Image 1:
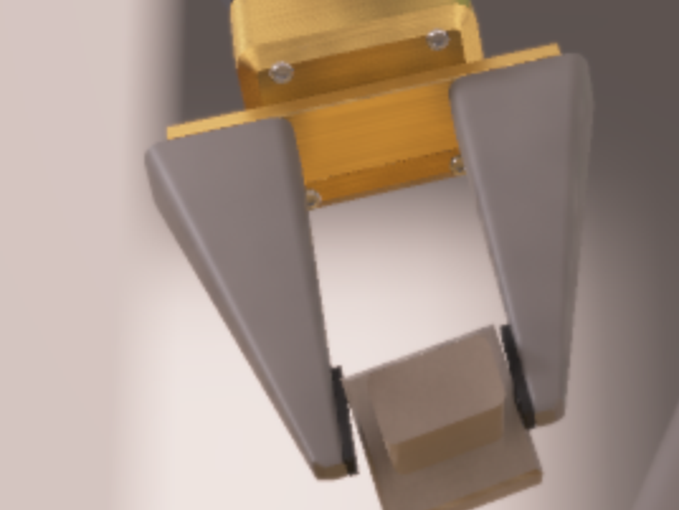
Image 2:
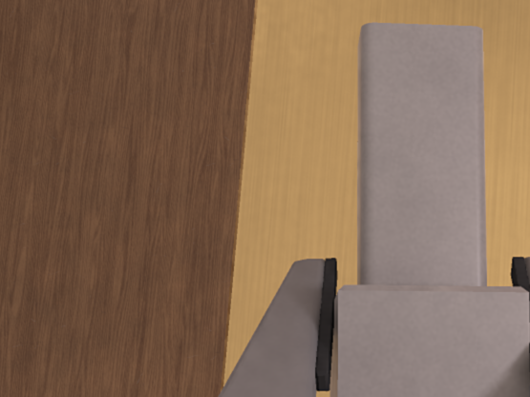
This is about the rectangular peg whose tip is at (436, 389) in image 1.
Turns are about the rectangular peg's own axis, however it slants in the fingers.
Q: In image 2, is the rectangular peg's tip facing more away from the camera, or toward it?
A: away
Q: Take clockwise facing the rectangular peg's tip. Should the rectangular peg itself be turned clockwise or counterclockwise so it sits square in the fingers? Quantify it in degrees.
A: clockwise, 6.1 degrees
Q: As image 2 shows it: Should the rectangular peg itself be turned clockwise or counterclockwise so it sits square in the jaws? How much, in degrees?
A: counterclockwise, 6.1 degrees
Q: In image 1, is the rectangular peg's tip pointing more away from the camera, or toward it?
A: toward
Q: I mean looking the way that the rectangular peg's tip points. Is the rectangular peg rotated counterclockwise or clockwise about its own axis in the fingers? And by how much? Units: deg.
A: clockwise, 6.1 degrees
